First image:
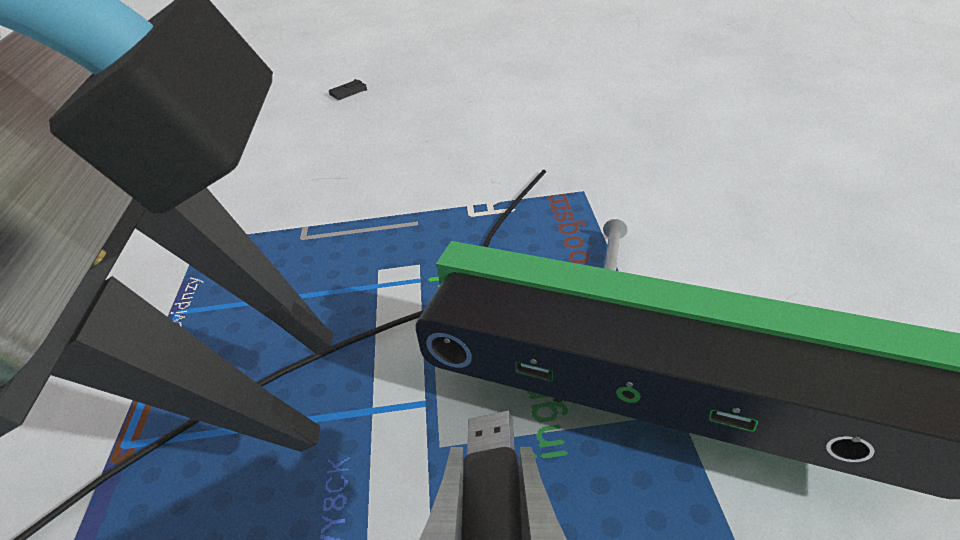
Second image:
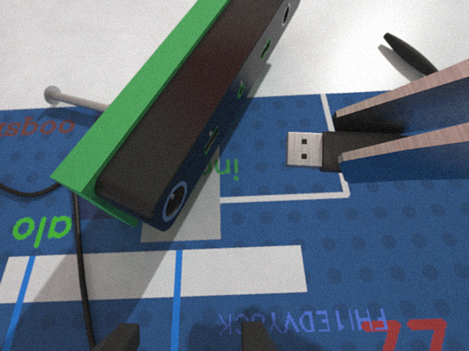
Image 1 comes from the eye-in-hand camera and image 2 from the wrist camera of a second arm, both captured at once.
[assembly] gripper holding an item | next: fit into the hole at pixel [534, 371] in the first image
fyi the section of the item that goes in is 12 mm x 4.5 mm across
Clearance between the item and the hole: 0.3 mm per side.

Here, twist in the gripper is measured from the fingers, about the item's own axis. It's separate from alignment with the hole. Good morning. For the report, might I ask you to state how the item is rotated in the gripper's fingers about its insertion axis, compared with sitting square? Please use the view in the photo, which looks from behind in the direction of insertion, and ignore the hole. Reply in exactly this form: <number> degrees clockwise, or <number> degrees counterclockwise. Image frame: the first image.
20 degrees counterclockwise
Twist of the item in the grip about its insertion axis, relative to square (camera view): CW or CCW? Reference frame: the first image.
CCW
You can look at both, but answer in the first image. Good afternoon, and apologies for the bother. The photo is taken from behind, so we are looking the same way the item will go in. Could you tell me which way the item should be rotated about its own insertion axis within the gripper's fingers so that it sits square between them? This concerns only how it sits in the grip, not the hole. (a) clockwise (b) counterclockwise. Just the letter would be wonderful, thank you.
a
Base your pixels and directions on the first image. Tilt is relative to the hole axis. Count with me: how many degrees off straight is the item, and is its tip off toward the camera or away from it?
6 degrees, away from the camera.
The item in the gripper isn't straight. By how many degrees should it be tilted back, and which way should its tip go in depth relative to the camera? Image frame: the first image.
6°, tip toward the camera
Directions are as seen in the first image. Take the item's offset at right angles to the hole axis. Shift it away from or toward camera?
Away
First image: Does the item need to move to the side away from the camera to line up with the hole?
Yes
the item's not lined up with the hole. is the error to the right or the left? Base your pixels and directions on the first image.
to the left
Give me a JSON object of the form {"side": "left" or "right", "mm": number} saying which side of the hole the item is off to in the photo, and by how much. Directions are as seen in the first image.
{"side": "left", "mm": 6.6}
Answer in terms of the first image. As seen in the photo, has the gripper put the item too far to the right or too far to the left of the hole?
It has put it too far to the left.
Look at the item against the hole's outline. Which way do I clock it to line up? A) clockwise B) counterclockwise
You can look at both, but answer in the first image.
A
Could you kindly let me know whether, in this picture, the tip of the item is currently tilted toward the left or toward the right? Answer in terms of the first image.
The tip is tilted toward the left.
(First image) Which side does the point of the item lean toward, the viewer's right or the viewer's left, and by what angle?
The viewer's left, 20°
